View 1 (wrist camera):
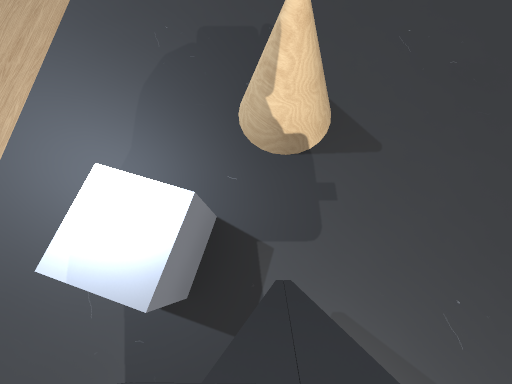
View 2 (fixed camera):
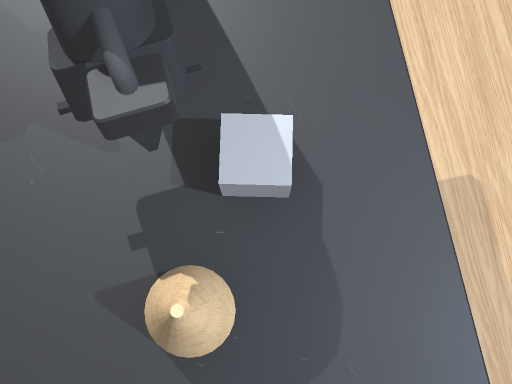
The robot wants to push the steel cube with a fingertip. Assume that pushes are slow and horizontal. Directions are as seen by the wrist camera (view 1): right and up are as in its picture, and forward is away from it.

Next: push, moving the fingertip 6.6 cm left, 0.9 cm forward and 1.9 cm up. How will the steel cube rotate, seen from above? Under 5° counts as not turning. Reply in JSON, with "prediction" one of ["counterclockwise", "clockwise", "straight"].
{"prediction": "straight"}

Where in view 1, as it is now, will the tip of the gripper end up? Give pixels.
(152, 241)

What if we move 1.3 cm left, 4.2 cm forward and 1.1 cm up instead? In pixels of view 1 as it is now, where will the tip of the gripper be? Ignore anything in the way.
(256, 243)
